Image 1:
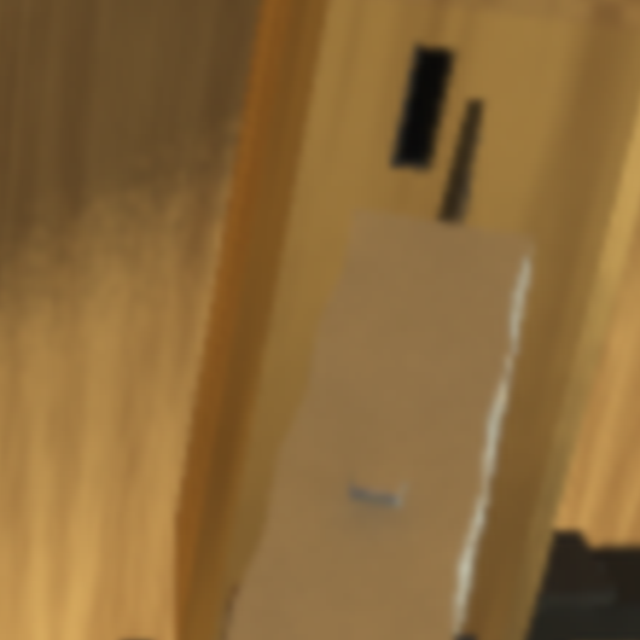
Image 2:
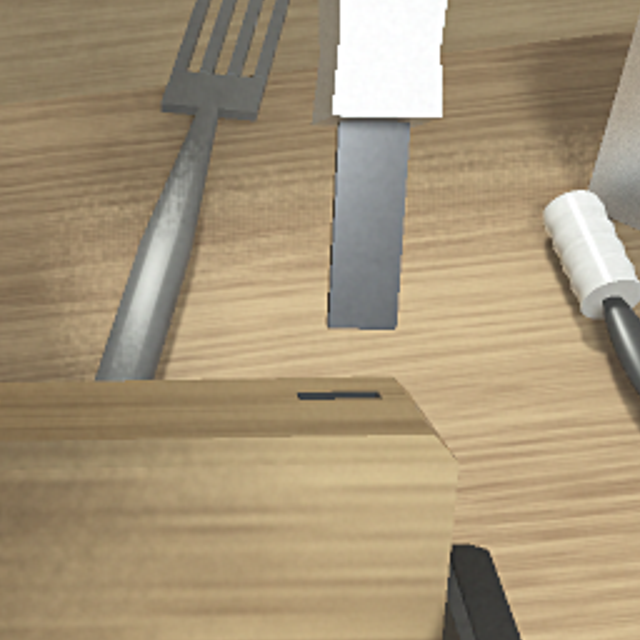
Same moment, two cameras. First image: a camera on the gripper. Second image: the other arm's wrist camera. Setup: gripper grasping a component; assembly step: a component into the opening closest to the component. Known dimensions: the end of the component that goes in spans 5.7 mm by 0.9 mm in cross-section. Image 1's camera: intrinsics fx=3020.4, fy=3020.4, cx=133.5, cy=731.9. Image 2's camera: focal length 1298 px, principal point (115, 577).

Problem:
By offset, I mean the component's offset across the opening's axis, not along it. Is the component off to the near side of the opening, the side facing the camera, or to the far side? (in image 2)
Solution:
near
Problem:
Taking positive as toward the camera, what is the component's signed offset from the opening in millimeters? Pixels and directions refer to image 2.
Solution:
+1.4 mm
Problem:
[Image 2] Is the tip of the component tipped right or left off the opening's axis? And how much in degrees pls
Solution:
0.0°
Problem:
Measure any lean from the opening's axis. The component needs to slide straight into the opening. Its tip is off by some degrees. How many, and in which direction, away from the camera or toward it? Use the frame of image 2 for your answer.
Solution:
10.8 degrees, toward the camera.
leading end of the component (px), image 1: (468, 150)
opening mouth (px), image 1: (422, 109)
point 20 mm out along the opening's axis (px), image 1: (448, 319)
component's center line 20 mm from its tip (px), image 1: (420, 347)
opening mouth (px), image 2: (338, 395)
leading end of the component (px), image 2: (361, 329)
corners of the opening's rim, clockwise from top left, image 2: (299, 393), (375, 392), (378, 397), (302, 398)
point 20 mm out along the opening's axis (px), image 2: (352, 150)
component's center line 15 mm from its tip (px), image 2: (372, 137)
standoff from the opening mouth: 6.1 mm
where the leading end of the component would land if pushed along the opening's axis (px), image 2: (357, 400)
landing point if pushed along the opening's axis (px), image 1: (460, 90)
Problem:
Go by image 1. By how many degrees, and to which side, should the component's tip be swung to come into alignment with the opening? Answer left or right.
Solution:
9.5 degrees, left
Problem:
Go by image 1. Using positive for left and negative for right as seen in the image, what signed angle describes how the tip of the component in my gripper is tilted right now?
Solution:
-9.5°
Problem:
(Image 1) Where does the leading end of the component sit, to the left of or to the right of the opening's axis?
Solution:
right
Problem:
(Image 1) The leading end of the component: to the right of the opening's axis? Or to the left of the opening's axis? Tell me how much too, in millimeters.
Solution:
2.0 mm right
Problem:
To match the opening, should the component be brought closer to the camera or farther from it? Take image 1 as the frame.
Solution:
Farther
